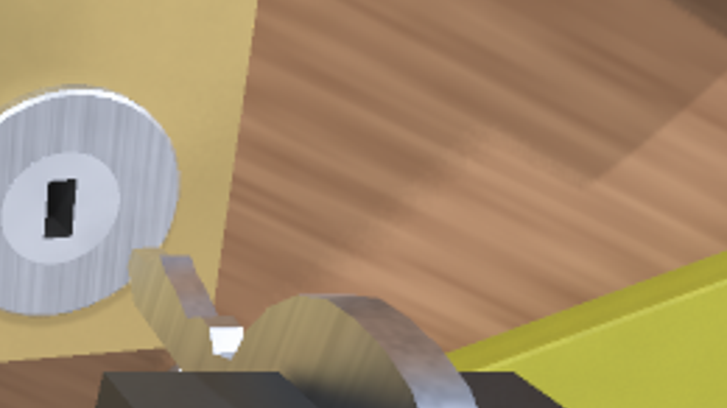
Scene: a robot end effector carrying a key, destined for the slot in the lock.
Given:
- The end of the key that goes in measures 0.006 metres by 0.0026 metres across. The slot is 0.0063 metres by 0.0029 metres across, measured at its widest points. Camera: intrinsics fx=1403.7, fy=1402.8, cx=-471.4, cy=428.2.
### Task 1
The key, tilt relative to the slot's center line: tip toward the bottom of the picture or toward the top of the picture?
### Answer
Up

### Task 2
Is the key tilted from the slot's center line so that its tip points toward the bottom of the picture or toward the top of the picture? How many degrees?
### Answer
Up, 8 degrees

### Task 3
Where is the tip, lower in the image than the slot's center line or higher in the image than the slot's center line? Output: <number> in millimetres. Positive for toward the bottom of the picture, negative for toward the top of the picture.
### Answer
-3.1

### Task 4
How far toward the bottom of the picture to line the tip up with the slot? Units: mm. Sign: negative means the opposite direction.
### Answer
3.1

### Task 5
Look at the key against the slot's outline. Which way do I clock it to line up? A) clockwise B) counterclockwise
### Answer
B

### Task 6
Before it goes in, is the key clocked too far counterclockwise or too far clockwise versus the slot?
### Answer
clockwise

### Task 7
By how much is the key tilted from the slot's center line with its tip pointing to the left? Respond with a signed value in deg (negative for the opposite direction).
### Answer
2
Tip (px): (144, 256)
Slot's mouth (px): (60, 209)
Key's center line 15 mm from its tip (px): (217, 350)
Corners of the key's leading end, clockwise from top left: (132, 248), (162, 247), (156, 265), (127, 266)
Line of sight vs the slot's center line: 28 degrees
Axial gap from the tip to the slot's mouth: 21.5 mm
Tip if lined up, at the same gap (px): (140, 290)
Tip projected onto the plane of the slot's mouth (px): (63, 179)
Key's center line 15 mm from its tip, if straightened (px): (218, 326)
